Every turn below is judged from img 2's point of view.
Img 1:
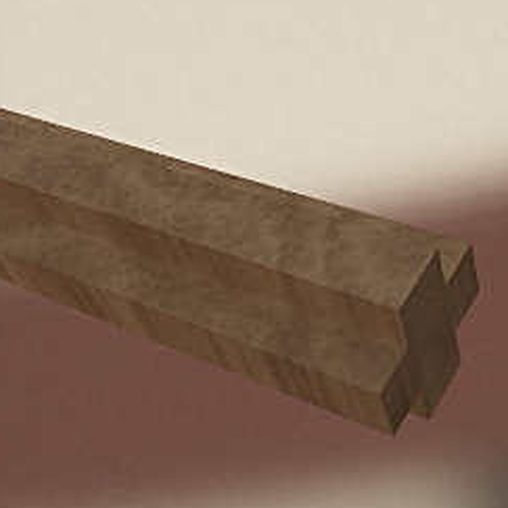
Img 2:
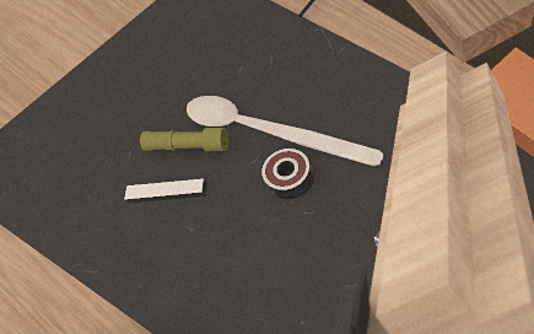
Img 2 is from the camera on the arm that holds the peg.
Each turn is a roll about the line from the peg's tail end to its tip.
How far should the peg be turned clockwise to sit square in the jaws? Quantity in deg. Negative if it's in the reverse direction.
+27
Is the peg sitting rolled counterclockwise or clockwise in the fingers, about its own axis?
counterclockwise
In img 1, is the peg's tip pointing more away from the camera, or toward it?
toward
